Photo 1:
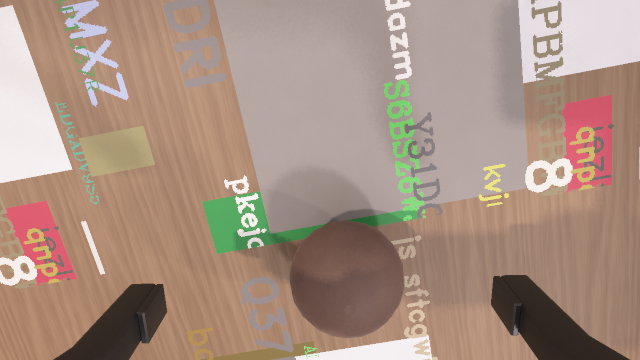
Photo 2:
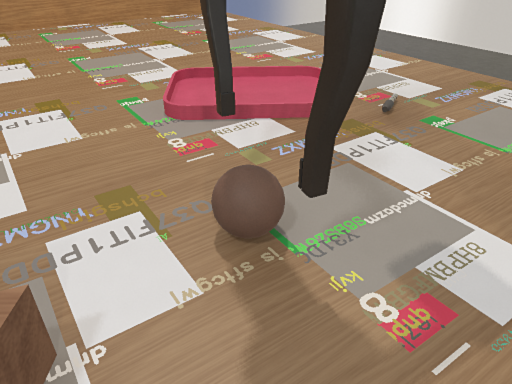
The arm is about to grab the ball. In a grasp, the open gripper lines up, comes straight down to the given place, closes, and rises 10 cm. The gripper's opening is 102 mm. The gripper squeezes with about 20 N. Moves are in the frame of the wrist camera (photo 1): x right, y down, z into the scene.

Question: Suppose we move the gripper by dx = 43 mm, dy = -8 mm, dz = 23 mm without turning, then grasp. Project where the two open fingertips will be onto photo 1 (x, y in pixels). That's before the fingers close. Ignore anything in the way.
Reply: [304, 259] and [584, 252]

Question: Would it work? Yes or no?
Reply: No

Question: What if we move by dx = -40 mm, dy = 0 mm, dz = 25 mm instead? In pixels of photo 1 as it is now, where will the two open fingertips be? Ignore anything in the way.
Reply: [80, 279] and [355, 273]

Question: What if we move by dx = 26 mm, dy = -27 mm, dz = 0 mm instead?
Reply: [249, 211] and [575, 203]
